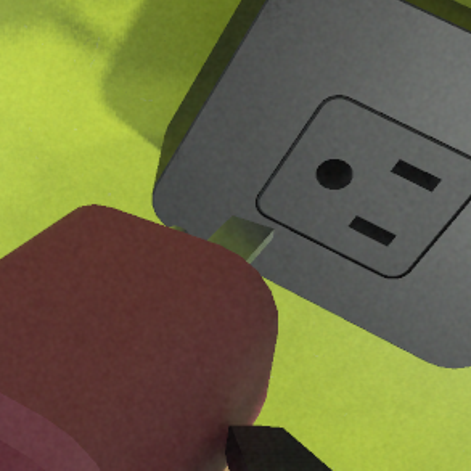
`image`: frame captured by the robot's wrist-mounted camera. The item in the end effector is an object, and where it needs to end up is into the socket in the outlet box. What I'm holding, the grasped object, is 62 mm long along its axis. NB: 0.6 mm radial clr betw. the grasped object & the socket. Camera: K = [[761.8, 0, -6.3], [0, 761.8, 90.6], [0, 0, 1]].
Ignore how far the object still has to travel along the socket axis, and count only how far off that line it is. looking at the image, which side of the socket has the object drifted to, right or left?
left
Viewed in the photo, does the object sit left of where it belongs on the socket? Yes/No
Yes
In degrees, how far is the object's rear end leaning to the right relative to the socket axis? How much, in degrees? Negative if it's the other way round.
-20
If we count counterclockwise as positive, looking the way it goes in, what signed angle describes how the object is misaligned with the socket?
22°
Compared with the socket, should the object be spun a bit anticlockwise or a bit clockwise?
clockwise
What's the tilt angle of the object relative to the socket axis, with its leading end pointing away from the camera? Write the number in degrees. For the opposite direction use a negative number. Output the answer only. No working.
9
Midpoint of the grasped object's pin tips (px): (215, 251)
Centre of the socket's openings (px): (365, 190)
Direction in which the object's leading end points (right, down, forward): [0.61, -0.24, 0.76]
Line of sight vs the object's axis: 34°
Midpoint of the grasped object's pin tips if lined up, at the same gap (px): (390, 267)
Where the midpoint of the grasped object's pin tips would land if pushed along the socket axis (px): (218, 180)
